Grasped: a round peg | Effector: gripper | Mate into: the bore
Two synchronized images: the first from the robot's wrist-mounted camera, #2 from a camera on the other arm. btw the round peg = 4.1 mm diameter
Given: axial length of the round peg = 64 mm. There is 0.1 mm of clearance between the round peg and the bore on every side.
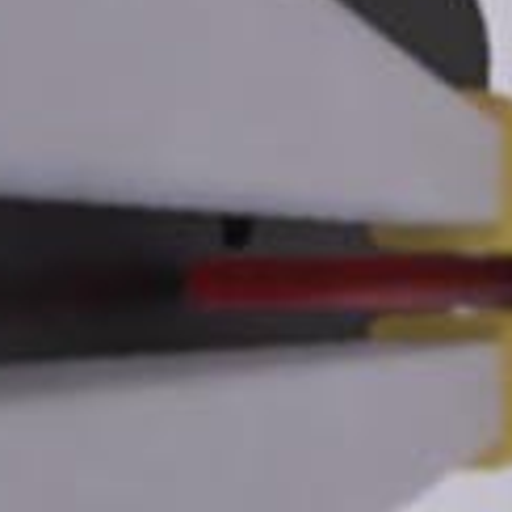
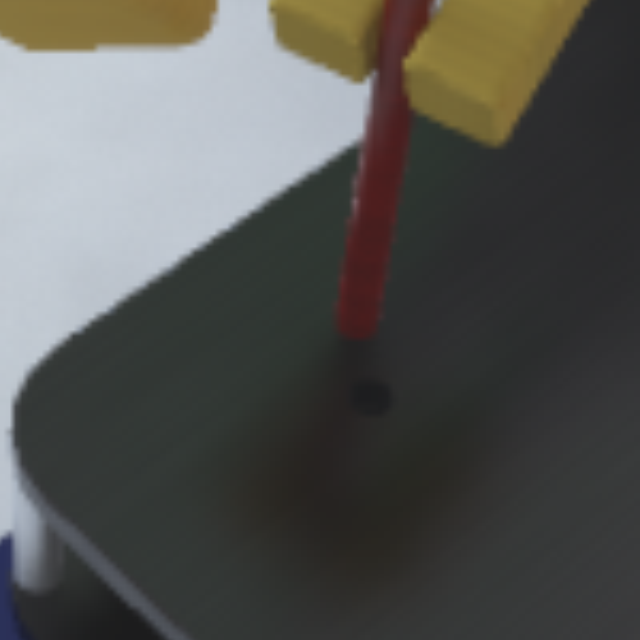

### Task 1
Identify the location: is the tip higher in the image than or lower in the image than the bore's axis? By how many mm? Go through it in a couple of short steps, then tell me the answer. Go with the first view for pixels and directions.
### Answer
Tip at (200, 281), bore at (234, 225)
Gap along the axis ≈ 1.5 mm
Pushed straight in, it lands at (186, 281)
Its miss has a component of 54.1 px toward the bottom of the picture
Scale that way ≈ 11.94 px/mm
Offset = 54.1 / 11.94 = 4.5 mm
Answer: 4.5 mm lower
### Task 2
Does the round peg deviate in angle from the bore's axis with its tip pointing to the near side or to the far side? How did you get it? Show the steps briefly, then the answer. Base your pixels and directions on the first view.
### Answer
If it were straight, the round peg would be seen about 44° from end-on
It's seen about 39° from end-on
Its back end leans 44 - 39 = 5° to the near side, so its tip points to the far side
Answer: far side
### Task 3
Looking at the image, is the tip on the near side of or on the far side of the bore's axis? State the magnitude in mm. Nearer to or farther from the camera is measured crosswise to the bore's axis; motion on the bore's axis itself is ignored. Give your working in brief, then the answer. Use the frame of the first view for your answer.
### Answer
The first view: tip at (200, 281), bore at (234, 225)
The second view: tip at (355, 326), bore at (370, 398)
Let g be the gap along the axis, d the offset away from the first view's camera, and s the offset downward in the first view
s ≈ 4.5 mm
In the first view it looks -3.0 mm out along the axis: 0.71 g + 0.71 d - 0.01 s = -3.0
In the second view it looks 6.4 mm out along the axis: 0.59 g - 0.77 d + 0.25 s = 6.4
Solving: g = 1.5 mm, d = -5.7 mm
Answer: 5.7 mm to the near side
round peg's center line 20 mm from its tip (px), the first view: (376, 281)
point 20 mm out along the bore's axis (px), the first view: (419, 214)
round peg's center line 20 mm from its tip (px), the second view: (379, 180)
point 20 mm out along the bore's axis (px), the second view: (393, 268)
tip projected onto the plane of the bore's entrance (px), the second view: (354, 336)
